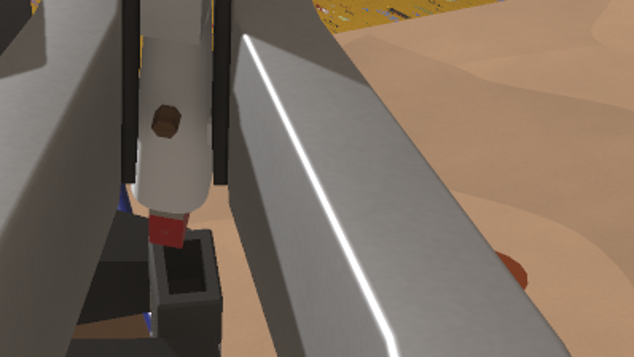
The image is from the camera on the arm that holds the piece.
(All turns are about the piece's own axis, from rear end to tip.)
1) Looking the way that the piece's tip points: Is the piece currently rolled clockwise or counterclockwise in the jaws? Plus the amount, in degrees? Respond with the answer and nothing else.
clockwise, 10°

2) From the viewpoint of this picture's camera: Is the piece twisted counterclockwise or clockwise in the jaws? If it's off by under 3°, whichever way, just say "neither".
clockwise

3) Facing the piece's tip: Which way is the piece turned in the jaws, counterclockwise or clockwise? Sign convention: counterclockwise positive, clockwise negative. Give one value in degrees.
10
